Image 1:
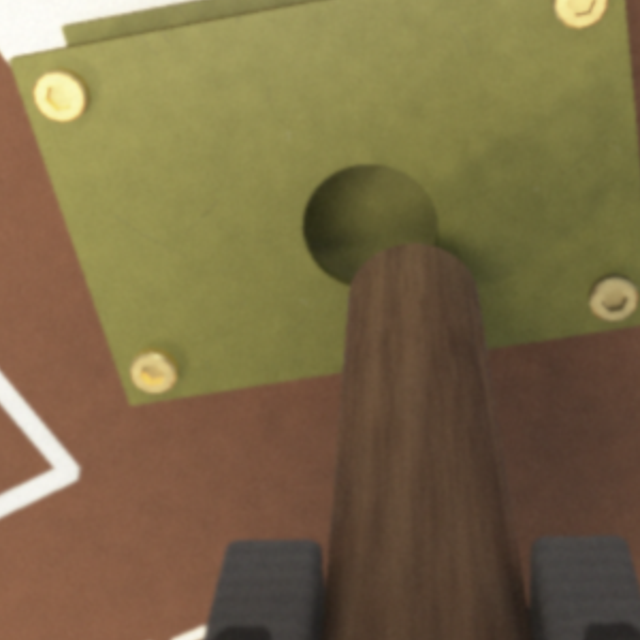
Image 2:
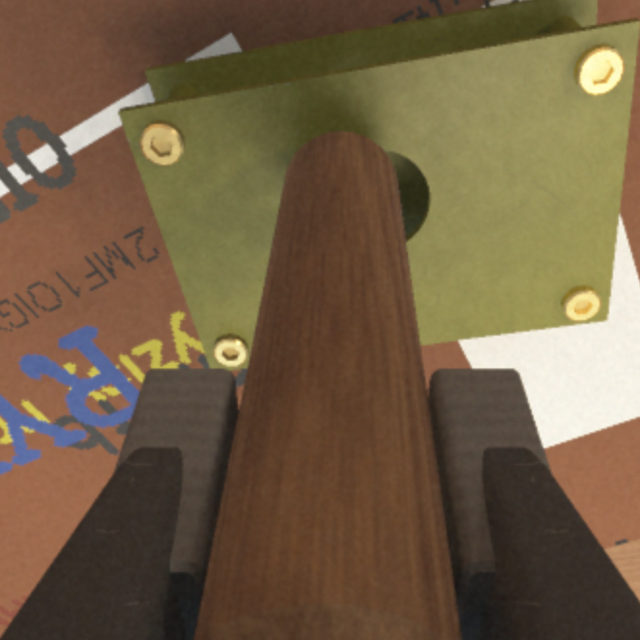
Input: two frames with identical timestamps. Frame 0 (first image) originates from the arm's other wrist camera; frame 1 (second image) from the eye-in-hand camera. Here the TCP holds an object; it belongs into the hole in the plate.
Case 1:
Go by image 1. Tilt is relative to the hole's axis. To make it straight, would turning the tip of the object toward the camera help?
No
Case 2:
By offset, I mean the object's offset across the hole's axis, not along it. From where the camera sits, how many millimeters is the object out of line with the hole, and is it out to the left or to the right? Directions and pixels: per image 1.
6 mm, to the right
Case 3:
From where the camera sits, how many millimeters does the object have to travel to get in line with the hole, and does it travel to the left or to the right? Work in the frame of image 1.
6 mm, to the left
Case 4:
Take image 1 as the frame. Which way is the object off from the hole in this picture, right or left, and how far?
Right, 6 mm
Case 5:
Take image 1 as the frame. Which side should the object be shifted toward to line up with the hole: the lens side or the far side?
the lens side
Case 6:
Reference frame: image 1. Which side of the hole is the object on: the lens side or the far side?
the far side
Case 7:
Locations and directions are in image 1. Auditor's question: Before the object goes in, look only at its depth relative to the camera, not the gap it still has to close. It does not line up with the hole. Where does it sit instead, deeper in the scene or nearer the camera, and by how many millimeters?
Deeper in the scene, 6 mm
